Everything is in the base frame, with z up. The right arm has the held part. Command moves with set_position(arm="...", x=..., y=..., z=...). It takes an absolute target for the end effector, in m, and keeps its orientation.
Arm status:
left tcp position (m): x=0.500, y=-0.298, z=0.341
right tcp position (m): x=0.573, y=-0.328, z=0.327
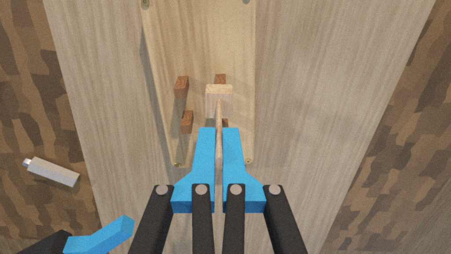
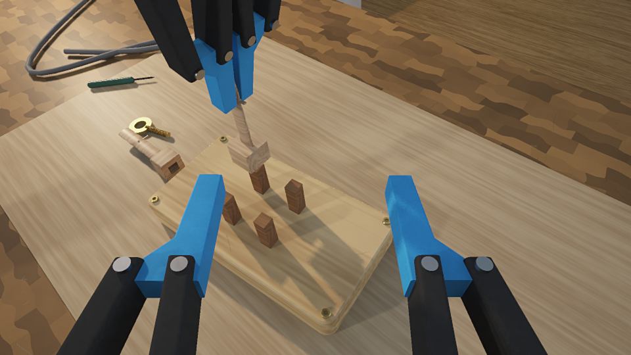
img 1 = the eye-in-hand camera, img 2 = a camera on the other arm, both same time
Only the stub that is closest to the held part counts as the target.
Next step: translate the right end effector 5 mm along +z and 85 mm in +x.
set_position(arm="right", x=0.658, y=-0.328, z=0.332)
